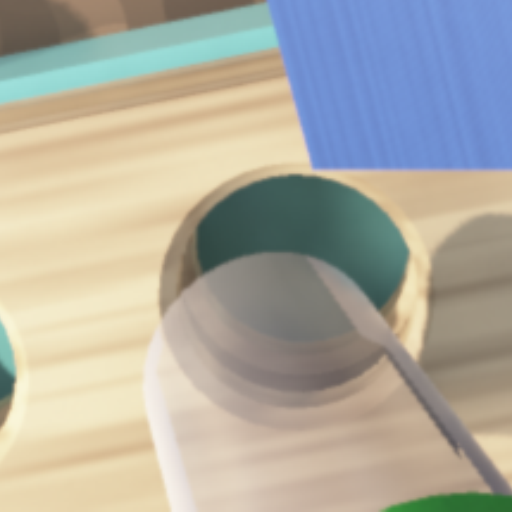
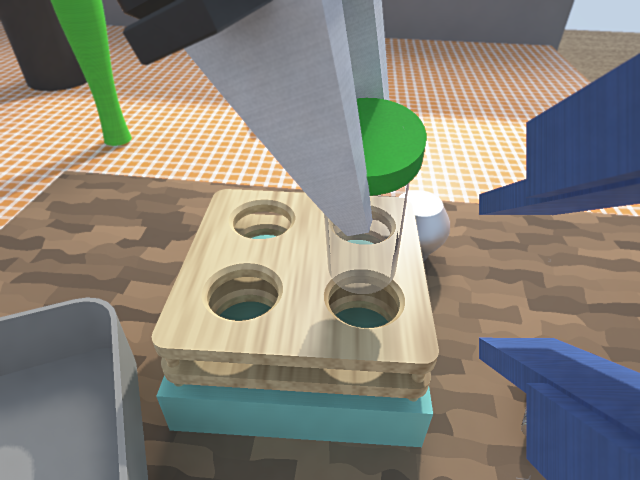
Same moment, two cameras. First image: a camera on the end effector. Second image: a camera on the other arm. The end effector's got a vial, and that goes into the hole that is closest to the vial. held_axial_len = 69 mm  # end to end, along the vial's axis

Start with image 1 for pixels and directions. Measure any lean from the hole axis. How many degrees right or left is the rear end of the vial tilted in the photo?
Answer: 15° right.
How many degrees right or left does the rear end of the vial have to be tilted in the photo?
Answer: 15° left.
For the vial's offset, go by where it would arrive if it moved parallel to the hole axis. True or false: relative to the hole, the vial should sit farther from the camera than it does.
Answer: False
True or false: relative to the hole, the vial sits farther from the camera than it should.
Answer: True
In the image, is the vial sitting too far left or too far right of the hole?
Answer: Left
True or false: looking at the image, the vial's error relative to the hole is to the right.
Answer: False
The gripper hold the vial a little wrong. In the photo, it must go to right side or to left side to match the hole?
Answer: Right side
